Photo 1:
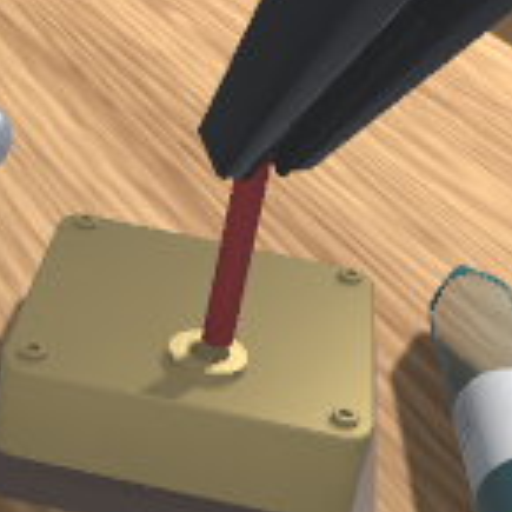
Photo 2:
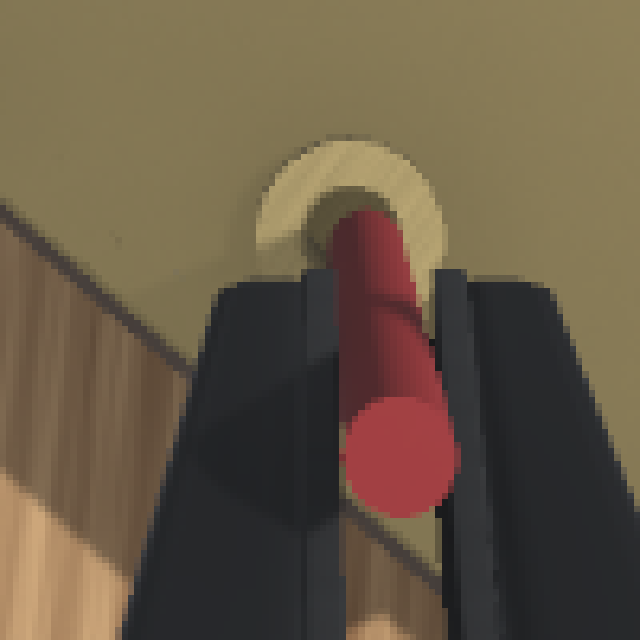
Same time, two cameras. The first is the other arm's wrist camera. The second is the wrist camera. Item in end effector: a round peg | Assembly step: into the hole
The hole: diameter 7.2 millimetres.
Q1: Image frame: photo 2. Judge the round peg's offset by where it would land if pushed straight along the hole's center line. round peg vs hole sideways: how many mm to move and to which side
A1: 1.1 mm, left
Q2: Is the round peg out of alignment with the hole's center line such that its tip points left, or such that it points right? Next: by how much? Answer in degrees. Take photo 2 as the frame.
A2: 0 deg
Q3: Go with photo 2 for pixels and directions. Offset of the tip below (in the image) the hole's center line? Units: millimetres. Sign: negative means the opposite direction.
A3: +0.4
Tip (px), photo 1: x=217, y=339
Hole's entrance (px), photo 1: x=208, y=351
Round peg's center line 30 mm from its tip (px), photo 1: x=248, y=191
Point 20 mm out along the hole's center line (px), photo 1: x=228, y=254
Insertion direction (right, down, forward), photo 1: [-0.15, 0.88, 0.45]
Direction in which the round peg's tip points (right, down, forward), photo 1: [-0.15, 0.88, 0.46]
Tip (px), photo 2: x=366, y=249
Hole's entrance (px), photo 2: x=350, y=239
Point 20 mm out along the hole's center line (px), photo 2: x=357, y=286
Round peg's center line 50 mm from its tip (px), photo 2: x=391, y=403
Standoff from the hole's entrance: 2.4 mm
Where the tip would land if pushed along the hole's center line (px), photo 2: x=365, y=244
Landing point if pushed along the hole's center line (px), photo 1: x=214, y=351
